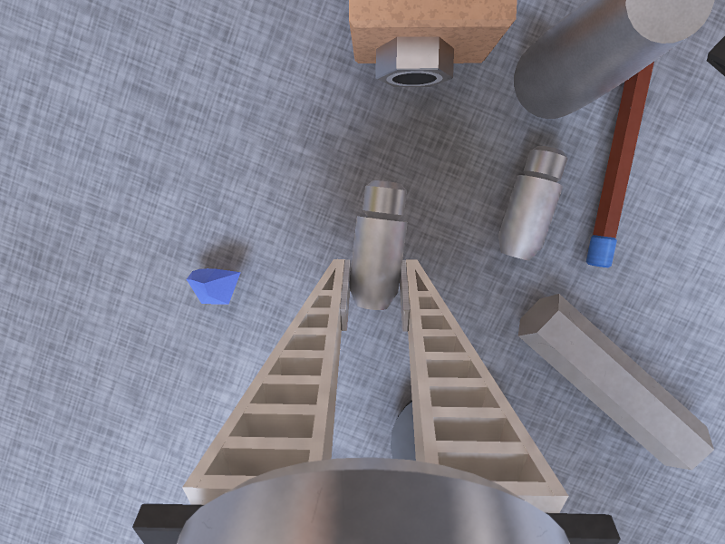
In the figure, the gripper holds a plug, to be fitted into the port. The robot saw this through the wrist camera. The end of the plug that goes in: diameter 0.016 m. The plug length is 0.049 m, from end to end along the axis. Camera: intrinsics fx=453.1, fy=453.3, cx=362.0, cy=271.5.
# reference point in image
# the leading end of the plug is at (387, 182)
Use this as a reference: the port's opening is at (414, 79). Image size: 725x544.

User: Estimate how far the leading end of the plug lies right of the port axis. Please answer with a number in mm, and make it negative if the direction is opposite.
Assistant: -10
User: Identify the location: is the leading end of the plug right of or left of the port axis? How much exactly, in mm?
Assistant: left, 10 mm
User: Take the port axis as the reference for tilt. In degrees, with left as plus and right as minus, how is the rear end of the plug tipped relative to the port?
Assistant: +7°
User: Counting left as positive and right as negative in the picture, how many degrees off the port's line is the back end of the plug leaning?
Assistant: 7°
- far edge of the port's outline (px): (413, 84)
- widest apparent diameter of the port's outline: 44 px
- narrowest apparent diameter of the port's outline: 12 px
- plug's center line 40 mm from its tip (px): (373, 284)
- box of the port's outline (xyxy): [392, 72, 436, 84]
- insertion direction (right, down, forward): [0.00, -0.99, -0.15]
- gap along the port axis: 38 mm
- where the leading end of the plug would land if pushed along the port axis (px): (388, 78)
